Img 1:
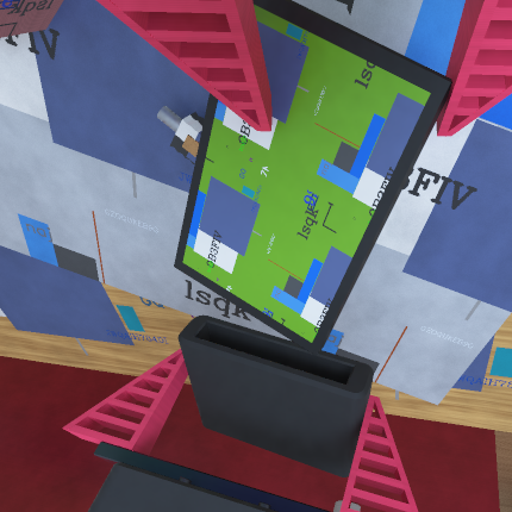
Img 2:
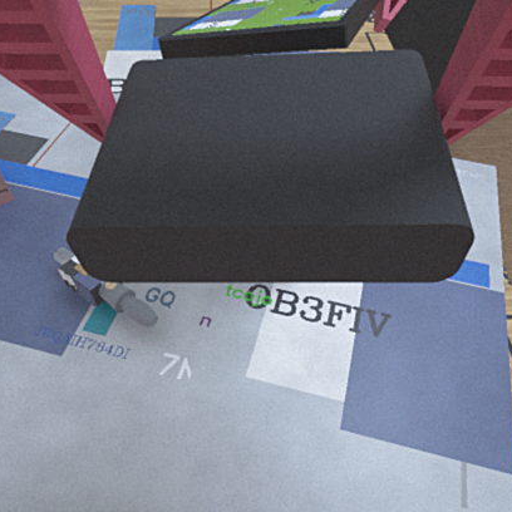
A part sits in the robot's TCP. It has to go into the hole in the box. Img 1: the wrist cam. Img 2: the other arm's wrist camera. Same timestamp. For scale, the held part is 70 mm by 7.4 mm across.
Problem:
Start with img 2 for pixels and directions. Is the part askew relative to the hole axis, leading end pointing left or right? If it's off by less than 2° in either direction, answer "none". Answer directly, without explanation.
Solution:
left
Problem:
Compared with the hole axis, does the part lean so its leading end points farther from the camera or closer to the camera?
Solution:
closer
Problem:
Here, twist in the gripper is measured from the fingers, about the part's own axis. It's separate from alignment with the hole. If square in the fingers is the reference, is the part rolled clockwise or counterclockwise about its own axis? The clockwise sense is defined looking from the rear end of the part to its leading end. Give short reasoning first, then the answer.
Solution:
Across its leading end, its midline runs from (245, 33) to (247, 53)
Square in the fingers, that would run from (248, 34) to (244, 53)
So it's rolled about 22° clockwise
Answer: clockwise
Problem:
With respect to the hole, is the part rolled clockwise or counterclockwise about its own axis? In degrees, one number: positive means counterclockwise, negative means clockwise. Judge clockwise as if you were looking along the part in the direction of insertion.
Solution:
-7
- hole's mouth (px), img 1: (272, 350)
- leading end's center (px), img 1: (247, 307)
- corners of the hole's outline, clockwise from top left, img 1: (207, 321), (353, 365), (346, 383), (194, 335)
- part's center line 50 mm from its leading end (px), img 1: (284, 198)
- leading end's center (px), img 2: (246, 43)
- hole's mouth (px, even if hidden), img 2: (271, 85)
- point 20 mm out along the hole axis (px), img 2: (273, 52)
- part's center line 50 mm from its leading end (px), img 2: (285, 14)
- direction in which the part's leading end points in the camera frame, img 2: [-0.32, 0.67, -0.67]
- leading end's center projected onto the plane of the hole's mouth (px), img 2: (241, 81)
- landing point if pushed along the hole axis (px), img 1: (252, 346)
